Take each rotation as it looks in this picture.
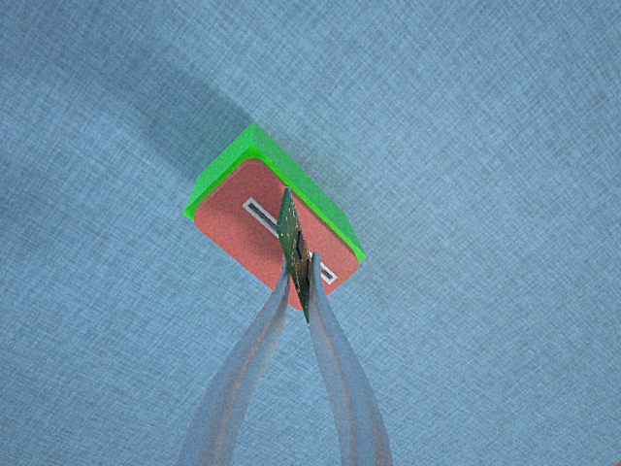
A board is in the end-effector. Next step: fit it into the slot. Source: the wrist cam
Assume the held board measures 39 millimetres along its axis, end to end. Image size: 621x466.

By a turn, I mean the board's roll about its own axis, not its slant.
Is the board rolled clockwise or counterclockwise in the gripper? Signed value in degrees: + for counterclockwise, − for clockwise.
18.7
